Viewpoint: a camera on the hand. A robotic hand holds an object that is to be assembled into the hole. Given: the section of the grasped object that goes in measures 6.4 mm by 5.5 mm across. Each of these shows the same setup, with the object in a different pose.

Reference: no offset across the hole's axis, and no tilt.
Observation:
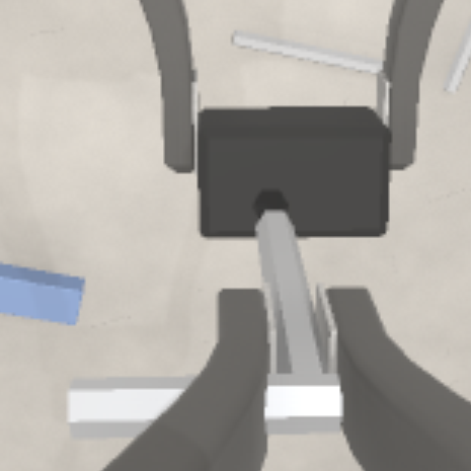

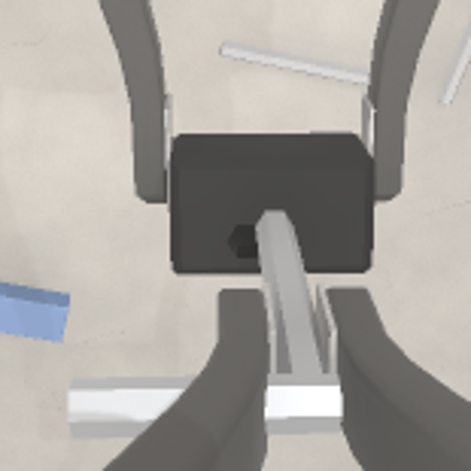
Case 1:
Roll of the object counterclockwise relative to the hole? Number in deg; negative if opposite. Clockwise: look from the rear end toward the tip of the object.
0.0

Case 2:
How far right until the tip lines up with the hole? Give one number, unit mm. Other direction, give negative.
-5

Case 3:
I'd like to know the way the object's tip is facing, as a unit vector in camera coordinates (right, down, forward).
[-0.06, -0.33, 0.94]

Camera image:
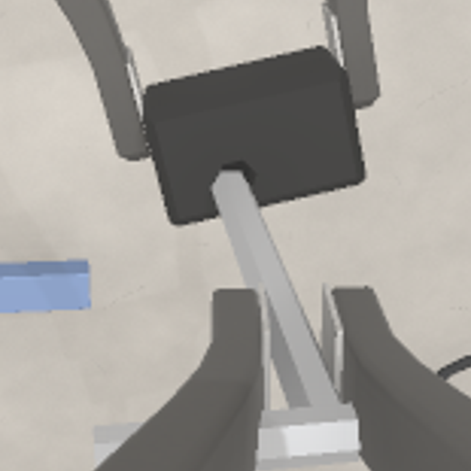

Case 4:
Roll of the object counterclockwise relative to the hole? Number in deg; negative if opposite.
-12.3

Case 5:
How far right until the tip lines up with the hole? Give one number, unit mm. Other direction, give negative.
1

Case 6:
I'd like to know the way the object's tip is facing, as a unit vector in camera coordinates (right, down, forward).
[-0.19, -0.47, 0.86]

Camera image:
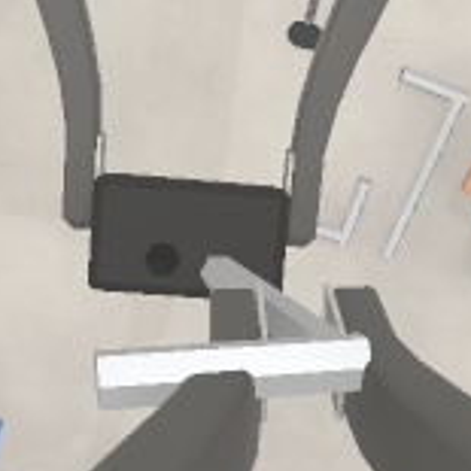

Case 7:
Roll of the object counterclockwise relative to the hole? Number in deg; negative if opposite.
6.3

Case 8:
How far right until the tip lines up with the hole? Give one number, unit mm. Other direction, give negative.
-10

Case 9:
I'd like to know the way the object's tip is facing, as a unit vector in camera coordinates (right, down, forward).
[-0.23, -0.16, 0.96]

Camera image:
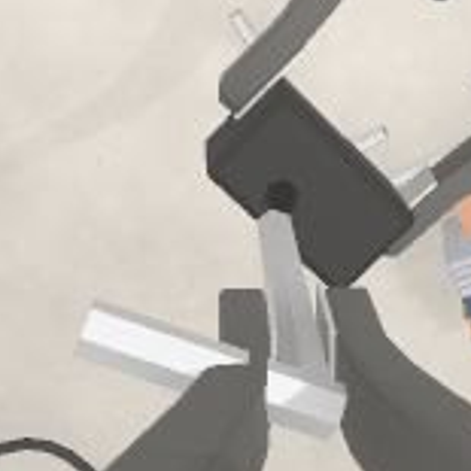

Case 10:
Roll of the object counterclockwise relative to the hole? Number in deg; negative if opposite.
22.7

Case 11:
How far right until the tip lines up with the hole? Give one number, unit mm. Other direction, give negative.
3

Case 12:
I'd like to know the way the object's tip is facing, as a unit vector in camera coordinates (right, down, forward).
[-0.06, -0.33, 0.94]

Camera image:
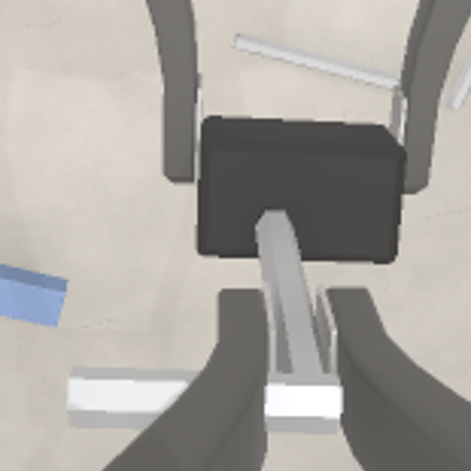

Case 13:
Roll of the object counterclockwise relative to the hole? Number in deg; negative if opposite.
0.0

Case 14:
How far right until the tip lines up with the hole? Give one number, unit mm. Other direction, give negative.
0

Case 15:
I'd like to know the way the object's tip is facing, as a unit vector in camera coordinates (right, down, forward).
[-0.06, -0.33, 0.94]

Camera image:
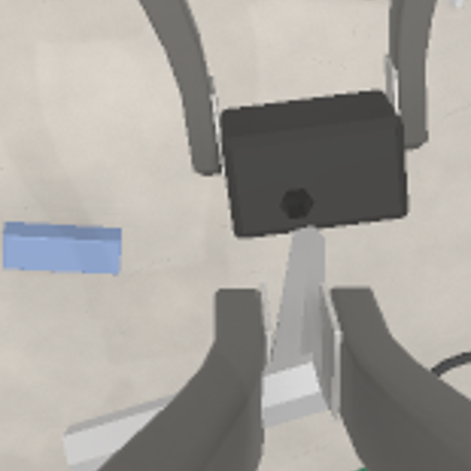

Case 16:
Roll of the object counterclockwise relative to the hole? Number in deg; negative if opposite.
11.8

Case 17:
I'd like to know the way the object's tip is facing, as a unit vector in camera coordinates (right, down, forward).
[0.04, -0.27, 0.96]

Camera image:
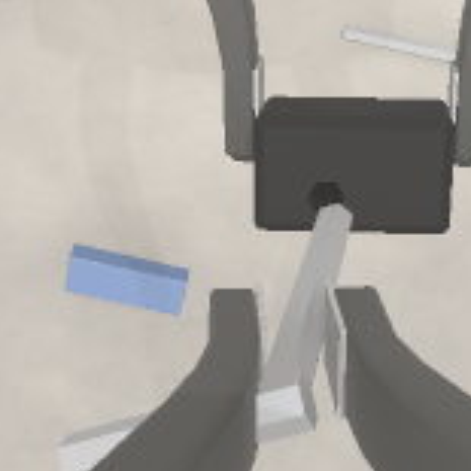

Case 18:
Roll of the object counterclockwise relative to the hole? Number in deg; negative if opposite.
19.4

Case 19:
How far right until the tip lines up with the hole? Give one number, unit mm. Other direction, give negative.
-2

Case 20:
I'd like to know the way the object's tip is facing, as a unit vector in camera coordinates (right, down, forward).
[0.12, -0.35, 0.93]
